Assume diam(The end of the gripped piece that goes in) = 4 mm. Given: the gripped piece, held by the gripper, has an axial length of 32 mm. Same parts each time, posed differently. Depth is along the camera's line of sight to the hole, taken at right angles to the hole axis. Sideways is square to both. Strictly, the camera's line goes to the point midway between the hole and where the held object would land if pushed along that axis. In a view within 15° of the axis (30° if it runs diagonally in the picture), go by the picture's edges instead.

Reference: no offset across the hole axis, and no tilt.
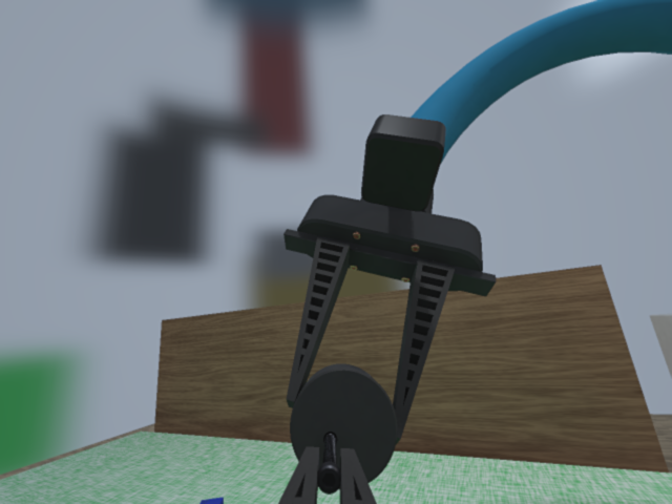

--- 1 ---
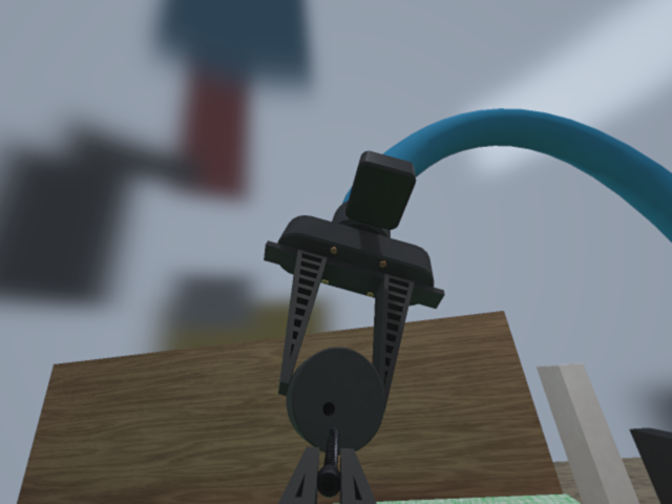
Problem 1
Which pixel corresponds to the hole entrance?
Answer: (329, 409)
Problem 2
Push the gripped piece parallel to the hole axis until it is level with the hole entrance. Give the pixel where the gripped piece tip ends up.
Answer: (328, 431)
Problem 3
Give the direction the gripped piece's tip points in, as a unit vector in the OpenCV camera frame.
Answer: [0.05, 0.21, 0.98]

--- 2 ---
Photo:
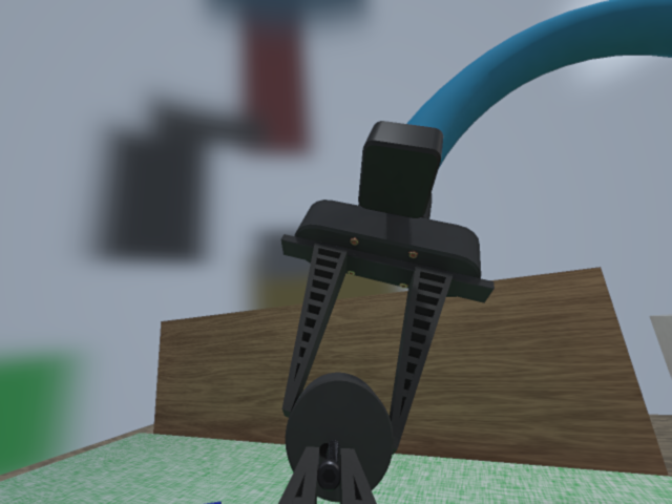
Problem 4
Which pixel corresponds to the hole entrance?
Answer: (326, 451)
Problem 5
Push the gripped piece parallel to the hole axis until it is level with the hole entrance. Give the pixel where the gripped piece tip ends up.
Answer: (333, 445)
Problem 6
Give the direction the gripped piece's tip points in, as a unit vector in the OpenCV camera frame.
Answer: [0.05, 0.37, 0.93]

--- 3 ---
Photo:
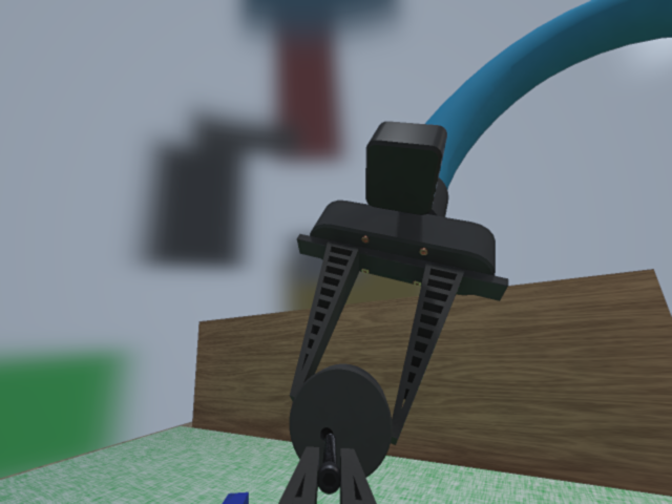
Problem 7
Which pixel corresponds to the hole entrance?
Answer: (326, 435)
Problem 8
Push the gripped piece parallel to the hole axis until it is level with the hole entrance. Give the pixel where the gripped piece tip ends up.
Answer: (331, 435)
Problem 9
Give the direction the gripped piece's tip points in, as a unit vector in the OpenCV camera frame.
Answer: [0.01, 0.30, 0.95]

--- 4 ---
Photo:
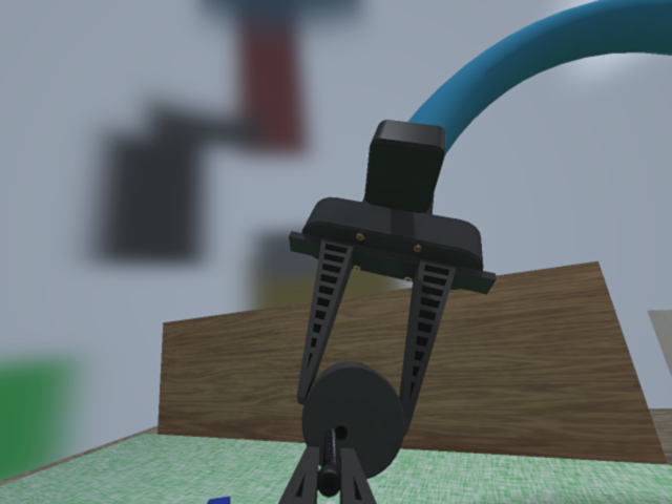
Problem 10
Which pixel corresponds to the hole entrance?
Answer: (340, 433)
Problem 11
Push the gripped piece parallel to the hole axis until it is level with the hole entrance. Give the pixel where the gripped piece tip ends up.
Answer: (330, 429)
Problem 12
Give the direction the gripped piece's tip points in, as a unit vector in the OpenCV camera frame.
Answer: [0.01, 0.22, 0.98]

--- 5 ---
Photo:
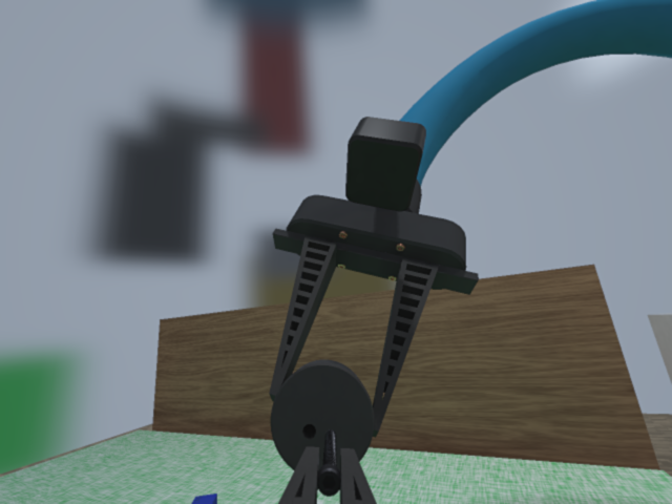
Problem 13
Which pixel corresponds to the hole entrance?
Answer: (309, 431)
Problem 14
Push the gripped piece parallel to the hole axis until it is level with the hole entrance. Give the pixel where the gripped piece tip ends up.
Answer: (330, 432)
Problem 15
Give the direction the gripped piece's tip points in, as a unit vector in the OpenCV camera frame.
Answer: [0.01, 0.24, 0.97]

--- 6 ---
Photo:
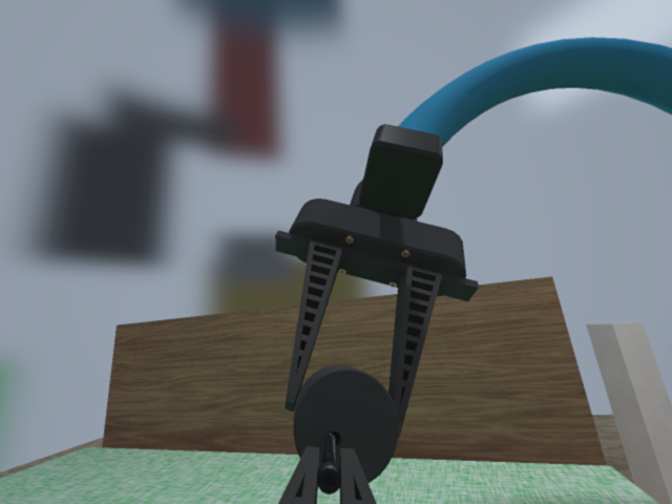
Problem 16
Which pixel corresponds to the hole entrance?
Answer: (334, 439)
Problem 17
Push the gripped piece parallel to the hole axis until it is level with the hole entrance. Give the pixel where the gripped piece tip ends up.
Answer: (330, 439)
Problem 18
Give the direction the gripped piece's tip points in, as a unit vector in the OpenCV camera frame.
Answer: [0.01, 0.30, 0.95]

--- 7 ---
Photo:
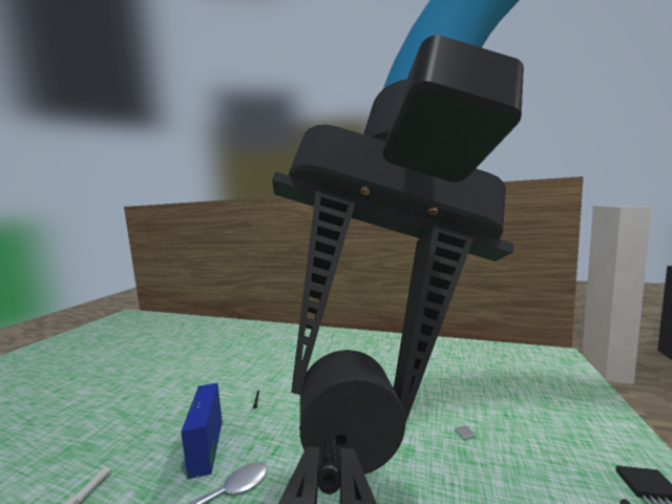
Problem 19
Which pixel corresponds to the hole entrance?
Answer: (340, 440)
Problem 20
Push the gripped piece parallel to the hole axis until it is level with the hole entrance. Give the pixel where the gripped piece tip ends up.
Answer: (330, 437)
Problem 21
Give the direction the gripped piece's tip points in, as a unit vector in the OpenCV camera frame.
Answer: [0.01, 0.30, 0.95]
